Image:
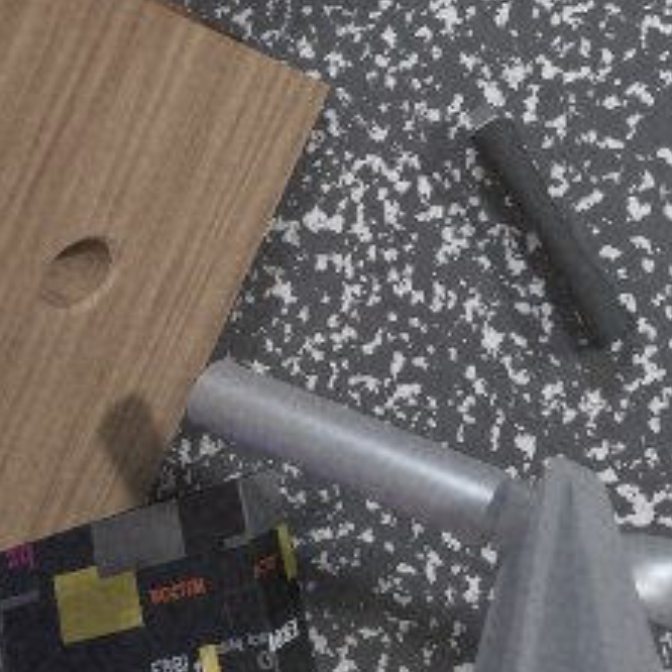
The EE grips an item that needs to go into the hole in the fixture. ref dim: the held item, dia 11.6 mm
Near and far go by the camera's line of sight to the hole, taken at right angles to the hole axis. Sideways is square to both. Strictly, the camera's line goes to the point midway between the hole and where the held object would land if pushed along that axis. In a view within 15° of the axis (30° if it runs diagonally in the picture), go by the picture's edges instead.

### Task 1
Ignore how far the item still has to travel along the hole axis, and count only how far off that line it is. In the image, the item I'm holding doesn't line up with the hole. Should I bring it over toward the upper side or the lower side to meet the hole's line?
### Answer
upper
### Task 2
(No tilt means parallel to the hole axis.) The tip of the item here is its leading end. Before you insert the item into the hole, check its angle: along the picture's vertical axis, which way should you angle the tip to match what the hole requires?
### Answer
Up
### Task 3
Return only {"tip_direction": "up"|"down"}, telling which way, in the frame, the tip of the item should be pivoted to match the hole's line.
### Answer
{"tip_direction": "up"}
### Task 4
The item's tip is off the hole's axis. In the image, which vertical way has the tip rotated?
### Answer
Down
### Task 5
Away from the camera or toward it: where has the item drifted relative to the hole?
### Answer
Away from it
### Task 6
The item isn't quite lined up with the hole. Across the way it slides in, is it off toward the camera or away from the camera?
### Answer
away
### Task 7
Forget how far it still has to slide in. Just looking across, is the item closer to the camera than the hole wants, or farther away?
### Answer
farther away
